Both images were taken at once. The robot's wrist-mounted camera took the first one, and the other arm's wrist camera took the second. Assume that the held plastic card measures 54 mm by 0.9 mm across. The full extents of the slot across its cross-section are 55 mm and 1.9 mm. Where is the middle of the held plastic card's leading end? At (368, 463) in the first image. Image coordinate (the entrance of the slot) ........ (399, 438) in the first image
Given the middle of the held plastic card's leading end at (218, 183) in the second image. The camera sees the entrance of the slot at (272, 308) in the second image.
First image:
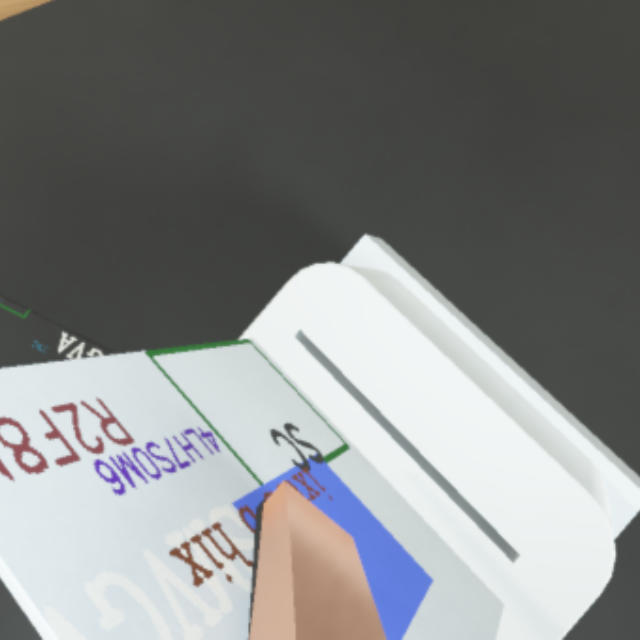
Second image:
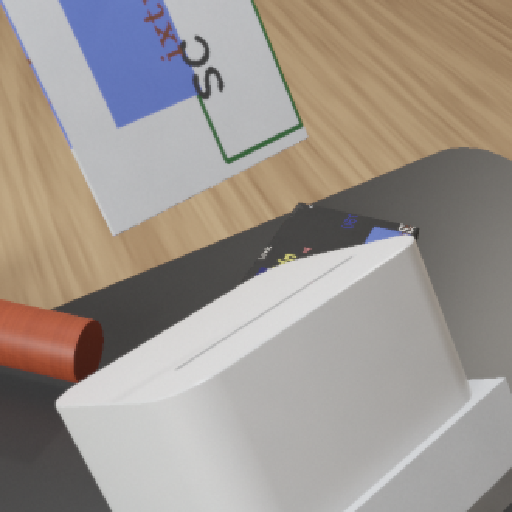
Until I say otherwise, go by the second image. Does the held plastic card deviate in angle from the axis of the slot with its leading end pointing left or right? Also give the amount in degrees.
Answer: 0°
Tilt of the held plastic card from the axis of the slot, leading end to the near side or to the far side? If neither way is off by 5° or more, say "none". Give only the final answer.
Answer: none
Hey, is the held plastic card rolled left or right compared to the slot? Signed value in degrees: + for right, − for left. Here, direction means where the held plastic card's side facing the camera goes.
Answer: 0
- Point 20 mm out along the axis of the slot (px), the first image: (376, 456)
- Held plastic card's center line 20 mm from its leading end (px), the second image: (175, 84)
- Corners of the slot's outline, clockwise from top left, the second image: (174, 369), (350, 256), (356, 255), (179, 368)
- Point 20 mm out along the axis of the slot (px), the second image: (232, 218)
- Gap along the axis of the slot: 27 mm
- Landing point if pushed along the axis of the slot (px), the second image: (272, 307)
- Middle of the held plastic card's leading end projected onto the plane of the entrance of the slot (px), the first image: (401, 437)
